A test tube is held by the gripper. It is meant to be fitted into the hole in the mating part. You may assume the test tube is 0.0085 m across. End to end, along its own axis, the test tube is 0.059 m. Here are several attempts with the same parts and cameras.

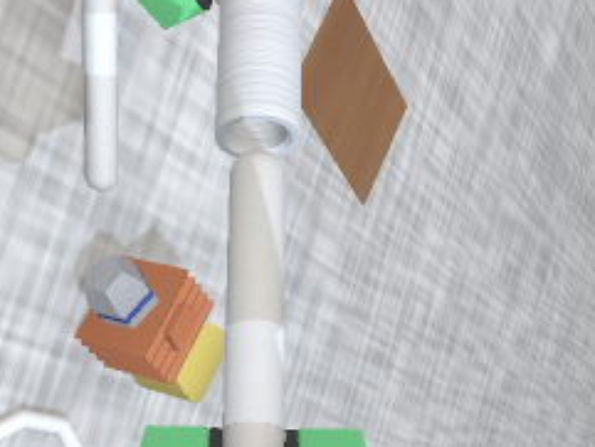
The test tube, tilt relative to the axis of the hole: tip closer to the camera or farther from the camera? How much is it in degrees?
0°

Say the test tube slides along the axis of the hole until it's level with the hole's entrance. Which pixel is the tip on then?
[257, 138]

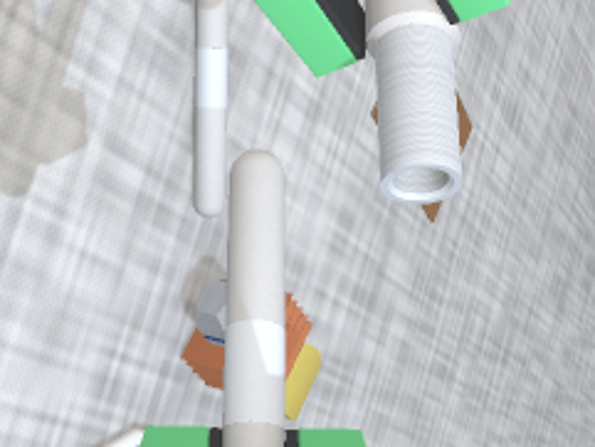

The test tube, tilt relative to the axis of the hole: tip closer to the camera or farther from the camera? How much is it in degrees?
0°

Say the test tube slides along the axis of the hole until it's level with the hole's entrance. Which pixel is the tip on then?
[257, 140]

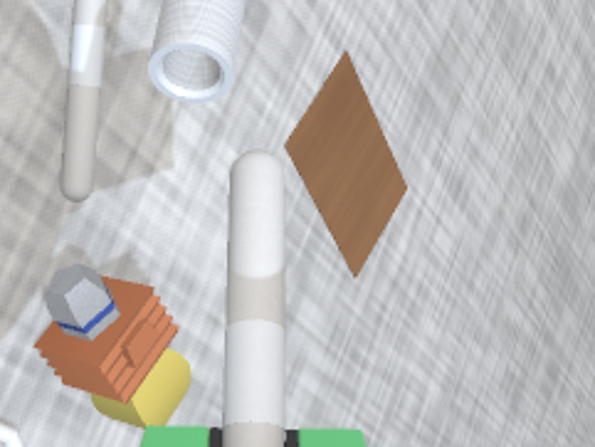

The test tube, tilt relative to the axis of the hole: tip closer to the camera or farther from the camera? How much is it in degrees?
Closer, 8°

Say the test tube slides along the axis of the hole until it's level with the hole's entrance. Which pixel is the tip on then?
[263, 105]

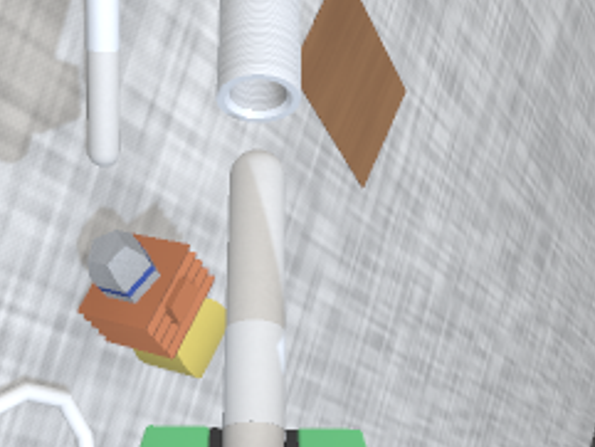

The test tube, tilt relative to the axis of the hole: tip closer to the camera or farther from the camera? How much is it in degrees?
0°

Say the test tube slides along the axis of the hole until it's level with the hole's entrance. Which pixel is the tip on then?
[258, 99]

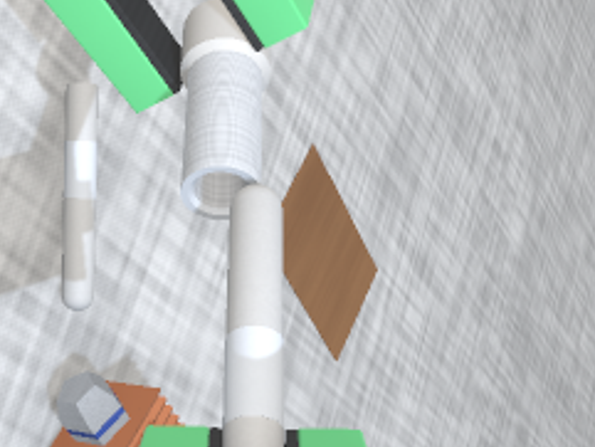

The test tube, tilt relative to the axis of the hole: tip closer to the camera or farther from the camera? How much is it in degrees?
0°

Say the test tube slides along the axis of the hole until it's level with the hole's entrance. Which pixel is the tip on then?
[256, 185]

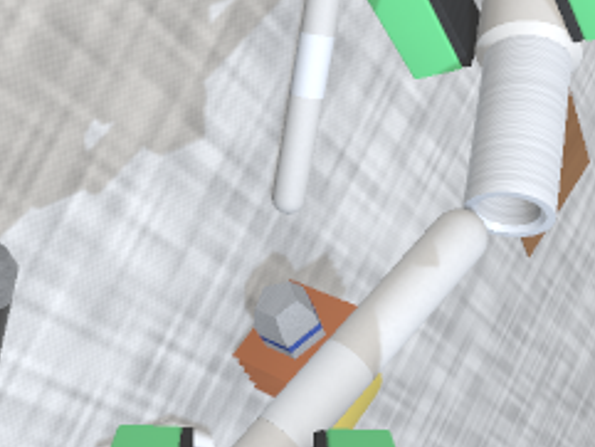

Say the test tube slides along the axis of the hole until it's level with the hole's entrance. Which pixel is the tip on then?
[476, 213]
